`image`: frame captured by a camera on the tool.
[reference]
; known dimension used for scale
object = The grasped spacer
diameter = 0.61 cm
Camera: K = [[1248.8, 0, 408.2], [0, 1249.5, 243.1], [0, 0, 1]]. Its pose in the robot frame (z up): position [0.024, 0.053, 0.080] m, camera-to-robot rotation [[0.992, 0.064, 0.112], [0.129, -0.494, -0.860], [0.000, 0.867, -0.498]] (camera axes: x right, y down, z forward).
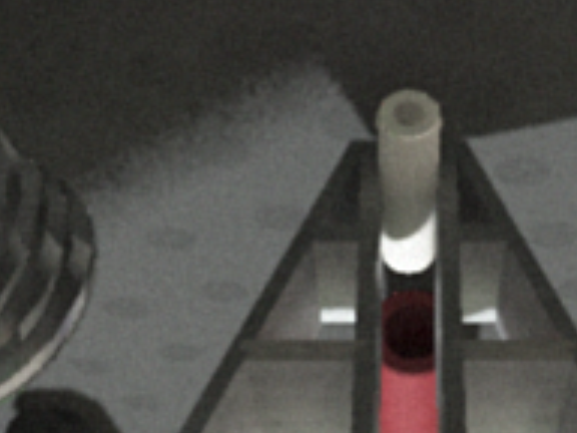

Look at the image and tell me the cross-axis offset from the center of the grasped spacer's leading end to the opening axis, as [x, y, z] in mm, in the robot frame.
[0.1, 0.0, -0.9]
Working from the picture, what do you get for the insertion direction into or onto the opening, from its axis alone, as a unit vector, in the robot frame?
[0.15, -0.99, 0.00]
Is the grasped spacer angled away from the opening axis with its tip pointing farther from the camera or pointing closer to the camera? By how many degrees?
Closer, 2.2 degrees
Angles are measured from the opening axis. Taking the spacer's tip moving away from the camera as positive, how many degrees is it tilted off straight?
-2.2°
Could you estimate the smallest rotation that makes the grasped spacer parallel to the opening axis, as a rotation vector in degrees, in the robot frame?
[2, 0, 1]
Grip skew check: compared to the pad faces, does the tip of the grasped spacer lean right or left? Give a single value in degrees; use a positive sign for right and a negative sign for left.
0.0
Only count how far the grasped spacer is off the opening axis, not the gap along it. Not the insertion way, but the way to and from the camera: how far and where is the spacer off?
1 mm too close to the camera
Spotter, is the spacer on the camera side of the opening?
Yes
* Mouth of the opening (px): [413, 331]
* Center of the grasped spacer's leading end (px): [408, 248]
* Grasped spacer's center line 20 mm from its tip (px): [408, 142]
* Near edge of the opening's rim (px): [415, 360]
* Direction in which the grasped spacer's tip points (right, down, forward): [0.00, 0.53, 0.85]
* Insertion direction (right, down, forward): [0.02, 0.50, 0.87]
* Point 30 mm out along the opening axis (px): [407, 211]
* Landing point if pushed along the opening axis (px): [413, 337]
